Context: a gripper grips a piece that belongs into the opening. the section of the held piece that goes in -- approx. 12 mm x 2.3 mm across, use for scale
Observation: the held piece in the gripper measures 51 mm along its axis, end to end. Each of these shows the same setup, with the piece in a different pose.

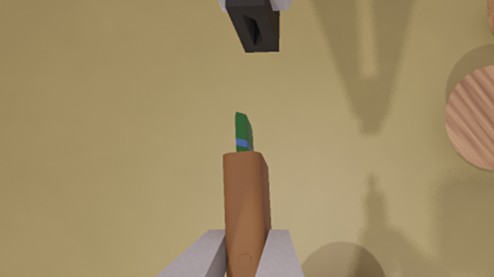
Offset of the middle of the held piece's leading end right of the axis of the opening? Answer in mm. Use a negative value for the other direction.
-1.4
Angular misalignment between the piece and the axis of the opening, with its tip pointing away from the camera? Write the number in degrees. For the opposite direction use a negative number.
-1
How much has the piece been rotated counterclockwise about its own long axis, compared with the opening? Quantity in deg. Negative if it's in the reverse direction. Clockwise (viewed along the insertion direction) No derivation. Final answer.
-3

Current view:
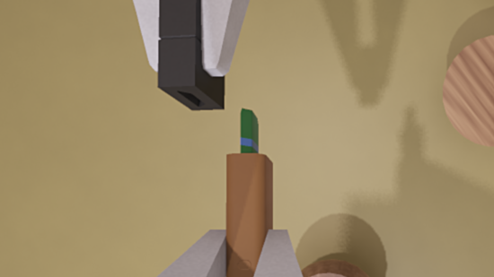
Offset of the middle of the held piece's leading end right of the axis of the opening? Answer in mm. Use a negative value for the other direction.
13.0
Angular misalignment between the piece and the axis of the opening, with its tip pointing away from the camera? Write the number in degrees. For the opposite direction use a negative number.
-1
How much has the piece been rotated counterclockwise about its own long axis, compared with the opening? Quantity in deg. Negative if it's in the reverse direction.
-7

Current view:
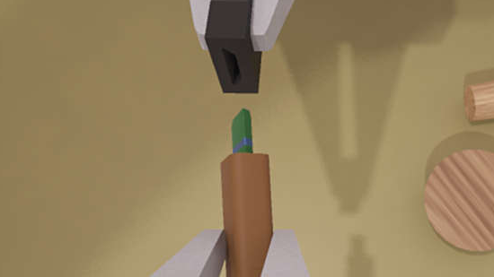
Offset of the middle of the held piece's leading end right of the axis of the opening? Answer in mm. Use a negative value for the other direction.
3.0
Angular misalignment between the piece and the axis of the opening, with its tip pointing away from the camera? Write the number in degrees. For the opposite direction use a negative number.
-20
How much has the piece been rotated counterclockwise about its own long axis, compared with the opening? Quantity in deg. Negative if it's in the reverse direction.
-24

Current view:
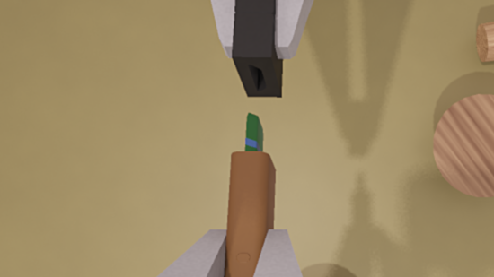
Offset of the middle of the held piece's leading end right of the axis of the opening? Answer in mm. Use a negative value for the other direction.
0.0
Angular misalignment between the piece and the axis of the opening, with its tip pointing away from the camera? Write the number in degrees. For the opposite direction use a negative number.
0
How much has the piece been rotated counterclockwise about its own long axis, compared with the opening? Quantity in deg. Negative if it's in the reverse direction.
0

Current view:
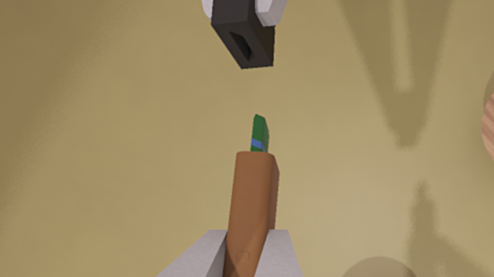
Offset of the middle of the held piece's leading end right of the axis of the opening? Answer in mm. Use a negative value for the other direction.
5.6
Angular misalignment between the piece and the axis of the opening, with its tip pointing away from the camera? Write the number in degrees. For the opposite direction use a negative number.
0
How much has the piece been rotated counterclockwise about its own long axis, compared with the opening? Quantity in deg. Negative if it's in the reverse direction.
-11

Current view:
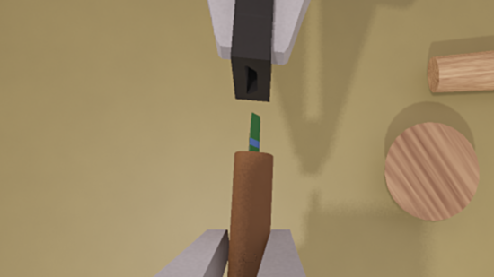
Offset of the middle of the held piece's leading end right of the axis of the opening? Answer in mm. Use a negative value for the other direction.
1.5
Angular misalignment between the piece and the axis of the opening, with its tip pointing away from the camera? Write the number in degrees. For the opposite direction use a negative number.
-3
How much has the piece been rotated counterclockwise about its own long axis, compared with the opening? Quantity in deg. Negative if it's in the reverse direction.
-4

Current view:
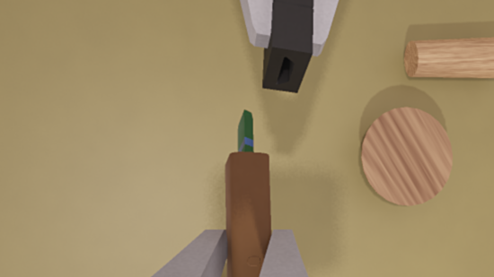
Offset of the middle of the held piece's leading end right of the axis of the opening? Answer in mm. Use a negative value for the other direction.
-8.7
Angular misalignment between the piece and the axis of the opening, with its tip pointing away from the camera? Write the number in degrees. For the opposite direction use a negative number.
-5
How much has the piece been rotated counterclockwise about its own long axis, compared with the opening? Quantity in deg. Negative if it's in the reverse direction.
-3

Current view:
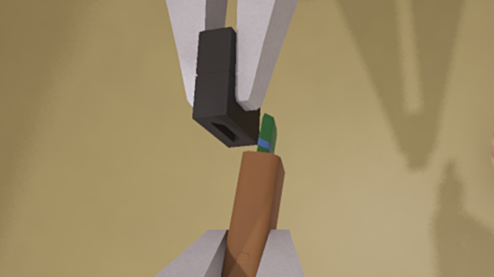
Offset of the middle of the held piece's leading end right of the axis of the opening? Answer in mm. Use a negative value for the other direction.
10.3
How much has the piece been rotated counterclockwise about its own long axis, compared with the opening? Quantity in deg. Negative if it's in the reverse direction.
-15
